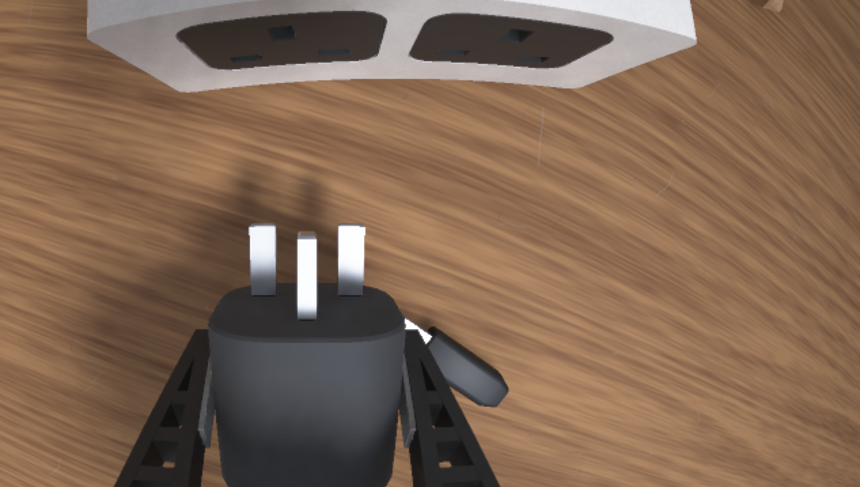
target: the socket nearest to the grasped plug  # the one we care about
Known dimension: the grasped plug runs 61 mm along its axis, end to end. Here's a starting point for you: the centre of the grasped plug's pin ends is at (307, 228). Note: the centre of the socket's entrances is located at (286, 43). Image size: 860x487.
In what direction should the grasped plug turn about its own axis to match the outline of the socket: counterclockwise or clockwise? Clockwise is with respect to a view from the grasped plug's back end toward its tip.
counterclockwise
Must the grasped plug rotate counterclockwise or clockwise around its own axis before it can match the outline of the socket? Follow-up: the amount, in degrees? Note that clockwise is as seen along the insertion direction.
4° counterclockwise
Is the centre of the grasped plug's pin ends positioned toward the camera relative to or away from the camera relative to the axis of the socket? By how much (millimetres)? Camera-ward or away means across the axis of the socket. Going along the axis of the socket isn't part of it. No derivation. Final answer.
0.9 mm toward
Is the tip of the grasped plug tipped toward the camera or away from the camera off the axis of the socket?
toward
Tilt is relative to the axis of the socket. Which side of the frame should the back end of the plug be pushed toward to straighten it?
Right
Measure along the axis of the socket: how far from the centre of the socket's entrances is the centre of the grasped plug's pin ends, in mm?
44.2 mm
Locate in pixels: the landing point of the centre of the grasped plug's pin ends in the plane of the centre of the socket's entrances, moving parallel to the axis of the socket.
(297, 42)
